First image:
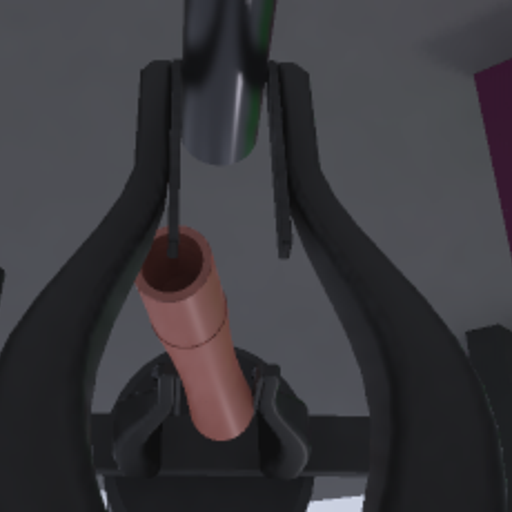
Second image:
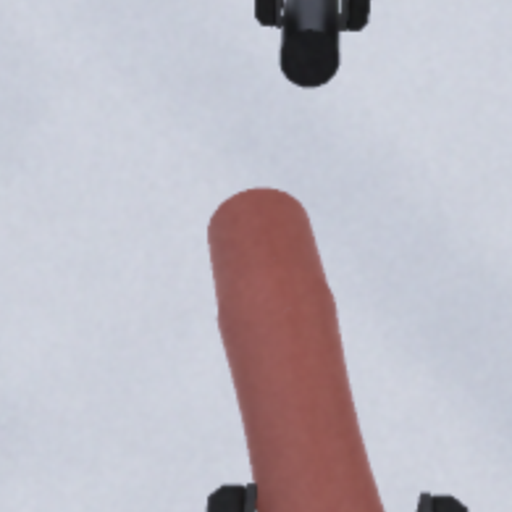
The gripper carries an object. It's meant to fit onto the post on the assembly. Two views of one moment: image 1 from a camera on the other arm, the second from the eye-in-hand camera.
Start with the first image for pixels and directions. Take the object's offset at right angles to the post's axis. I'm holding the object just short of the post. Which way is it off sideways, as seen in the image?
Left.
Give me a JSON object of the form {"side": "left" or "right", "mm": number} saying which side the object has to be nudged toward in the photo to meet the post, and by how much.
{"side": "right", "mm": 7.4}
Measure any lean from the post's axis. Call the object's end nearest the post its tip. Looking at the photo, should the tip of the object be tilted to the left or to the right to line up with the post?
To the right.
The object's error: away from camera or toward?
Away from the camera.
